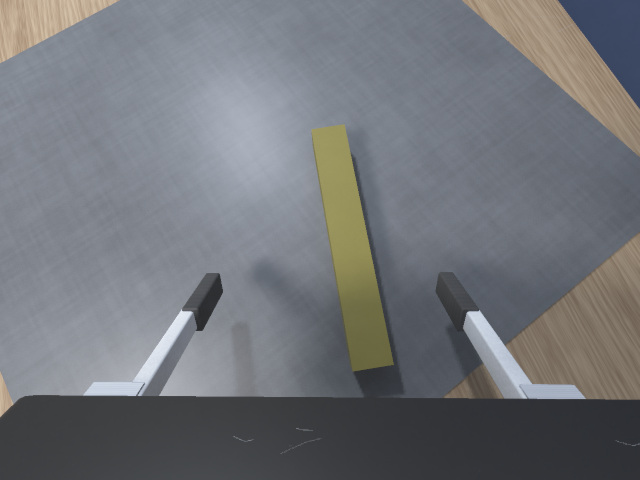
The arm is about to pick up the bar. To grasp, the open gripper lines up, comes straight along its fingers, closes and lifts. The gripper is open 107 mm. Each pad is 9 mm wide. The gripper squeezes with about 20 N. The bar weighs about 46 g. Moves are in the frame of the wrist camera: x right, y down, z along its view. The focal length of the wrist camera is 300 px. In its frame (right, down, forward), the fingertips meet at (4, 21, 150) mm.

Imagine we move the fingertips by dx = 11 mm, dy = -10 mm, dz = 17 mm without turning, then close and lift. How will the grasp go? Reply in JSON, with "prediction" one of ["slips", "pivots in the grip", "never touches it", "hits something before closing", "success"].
{"prediction": "success"}

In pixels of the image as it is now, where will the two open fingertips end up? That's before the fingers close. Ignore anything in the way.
(251, 260) and (444, 259)

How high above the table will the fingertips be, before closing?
11 mm

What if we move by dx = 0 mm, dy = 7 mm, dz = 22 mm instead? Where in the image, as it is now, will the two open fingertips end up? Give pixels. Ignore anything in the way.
(234, 290) and (421, 289)

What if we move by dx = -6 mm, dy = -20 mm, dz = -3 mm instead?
(207, 243) and (427, 242)
